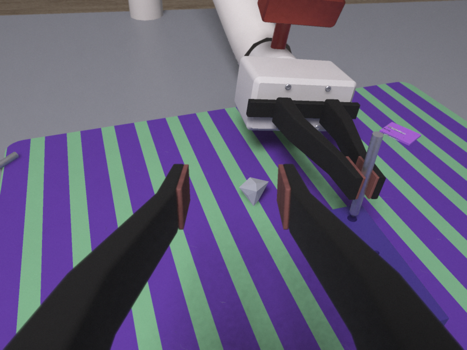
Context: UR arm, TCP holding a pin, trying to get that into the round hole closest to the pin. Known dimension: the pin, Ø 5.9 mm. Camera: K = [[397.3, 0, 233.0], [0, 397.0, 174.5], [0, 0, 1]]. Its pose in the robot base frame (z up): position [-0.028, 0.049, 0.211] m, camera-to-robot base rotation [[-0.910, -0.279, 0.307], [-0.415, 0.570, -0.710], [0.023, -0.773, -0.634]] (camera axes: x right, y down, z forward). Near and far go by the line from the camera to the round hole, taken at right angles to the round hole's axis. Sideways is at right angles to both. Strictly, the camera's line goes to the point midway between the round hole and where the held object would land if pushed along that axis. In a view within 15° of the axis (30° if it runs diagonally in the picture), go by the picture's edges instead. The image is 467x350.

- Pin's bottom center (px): (352,216)
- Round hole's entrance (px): (352,218)
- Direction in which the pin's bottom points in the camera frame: [-0.02, 0.77, 0.64]
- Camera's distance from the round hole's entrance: 27.2 cm
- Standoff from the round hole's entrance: 2.1 mm
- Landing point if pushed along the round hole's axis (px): (352,218)
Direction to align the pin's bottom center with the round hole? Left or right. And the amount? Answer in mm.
0.0 mm
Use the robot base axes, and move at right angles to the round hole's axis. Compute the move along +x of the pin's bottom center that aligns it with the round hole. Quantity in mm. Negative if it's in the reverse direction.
0.0
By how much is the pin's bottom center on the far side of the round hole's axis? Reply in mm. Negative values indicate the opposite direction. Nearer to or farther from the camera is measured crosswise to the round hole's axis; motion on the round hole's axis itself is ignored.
-0.1
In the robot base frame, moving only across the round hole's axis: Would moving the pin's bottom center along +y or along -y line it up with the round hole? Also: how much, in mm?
-y, 0.1 mm
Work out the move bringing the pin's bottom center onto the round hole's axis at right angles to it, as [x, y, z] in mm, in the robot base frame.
[0.0, -0.1, 0.0]
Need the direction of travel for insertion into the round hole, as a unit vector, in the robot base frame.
[0.00, 0.00, -1.00]
